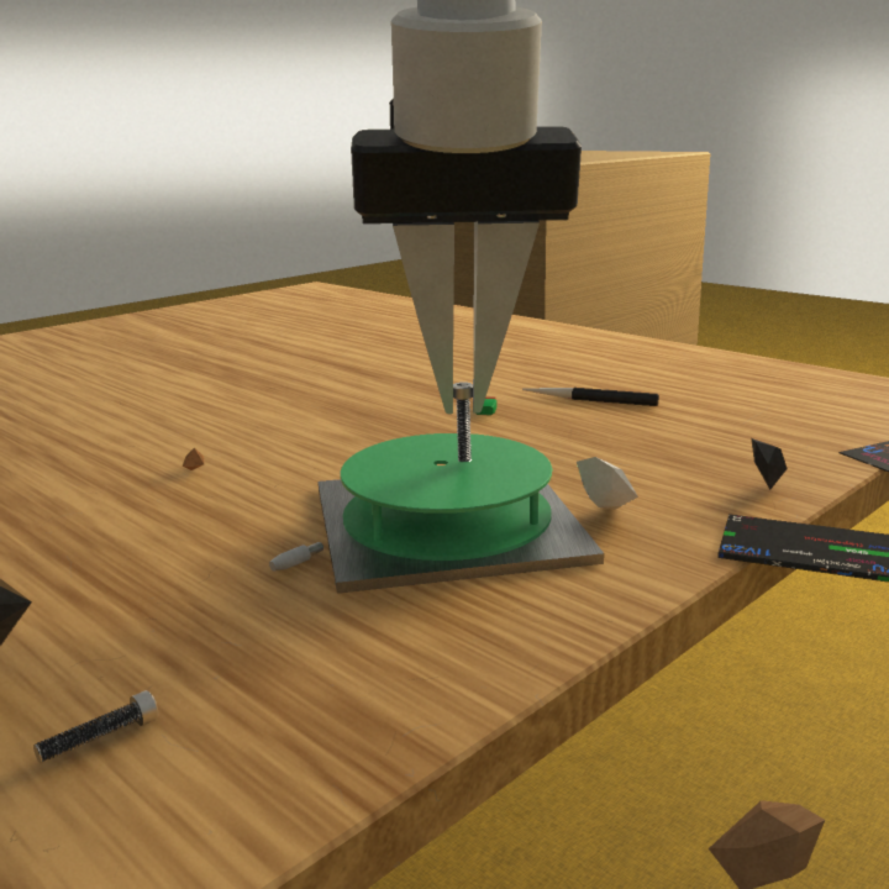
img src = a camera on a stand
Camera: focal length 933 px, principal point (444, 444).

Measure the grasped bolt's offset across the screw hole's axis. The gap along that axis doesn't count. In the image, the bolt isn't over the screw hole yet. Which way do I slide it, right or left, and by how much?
Left, 13.9 mm
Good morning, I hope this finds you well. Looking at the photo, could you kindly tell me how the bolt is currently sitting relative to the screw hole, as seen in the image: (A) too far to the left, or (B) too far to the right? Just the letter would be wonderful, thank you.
B
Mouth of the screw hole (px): (440, 462)
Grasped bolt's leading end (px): (464, 460)
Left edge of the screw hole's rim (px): (433, 462)
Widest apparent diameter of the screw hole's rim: 15 px
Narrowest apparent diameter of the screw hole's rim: 5 px
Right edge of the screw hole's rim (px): (448, 462)
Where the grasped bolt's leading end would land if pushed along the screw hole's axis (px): (464, 464)
